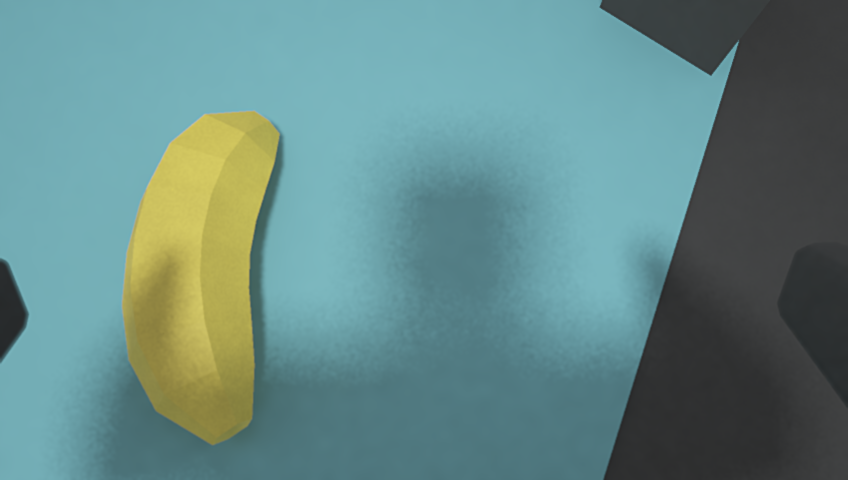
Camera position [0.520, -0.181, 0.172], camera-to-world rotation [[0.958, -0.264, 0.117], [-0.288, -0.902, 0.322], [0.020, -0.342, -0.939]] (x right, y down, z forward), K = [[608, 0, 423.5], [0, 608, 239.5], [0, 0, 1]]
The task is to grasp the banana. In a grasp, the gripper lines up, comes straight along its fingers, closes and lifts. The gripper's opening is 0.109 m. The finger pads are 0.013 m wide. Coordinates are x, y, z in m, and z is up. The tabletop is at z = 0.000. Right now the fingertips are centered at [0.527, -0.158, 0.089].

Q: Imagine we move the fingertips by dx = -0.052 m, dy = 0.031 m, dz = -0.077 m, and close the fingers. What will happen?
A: It's held firmly, and lifts cleanly.
